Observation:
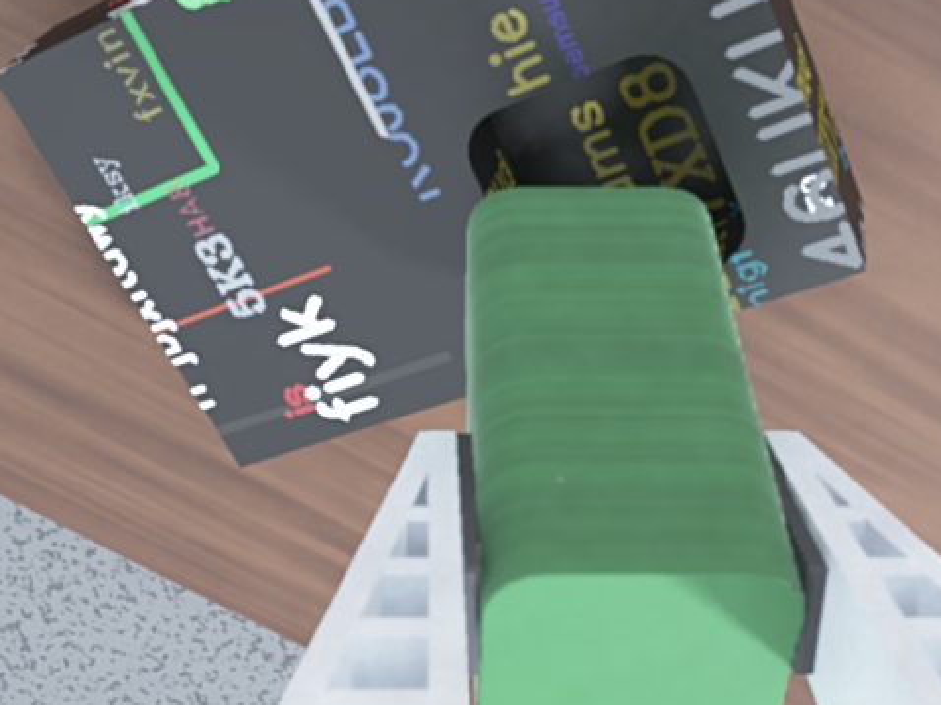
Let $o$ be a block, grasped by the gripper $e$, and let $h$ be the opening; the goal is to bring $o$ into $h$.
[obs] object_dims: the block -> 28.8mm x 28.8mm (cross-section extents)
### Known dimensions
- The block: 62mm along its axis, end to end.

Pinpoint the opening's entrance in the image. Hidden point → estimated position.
(606, 191)

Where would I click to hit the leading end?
(582, 289)

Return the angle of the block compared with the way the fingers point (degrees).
17°

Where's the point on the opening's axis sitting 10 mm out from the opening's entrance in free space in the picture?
(596, 226)

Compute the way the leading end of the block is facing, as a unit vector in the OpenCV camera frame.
[0.00, -0.69, 0.73]

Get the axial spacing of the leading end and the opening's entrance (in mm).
11.4 mm

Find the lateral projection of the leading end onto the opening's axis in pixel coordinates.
(595, 231)

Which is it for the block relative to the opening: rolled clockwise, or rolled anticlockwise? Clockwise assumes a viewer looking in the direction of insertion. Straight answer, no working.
clockwise

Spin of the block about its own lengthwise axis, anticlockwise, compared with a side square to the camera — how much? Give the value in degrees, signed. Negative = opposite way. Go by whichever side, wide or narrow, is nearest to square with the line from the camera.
-10

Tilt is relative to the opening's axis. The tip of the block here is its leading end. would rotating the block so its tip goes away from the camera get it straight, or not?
yes

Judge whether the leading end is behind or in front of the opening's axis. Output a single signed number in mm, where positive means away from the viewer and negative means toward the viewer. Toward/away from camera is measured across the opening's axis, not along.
+8.0
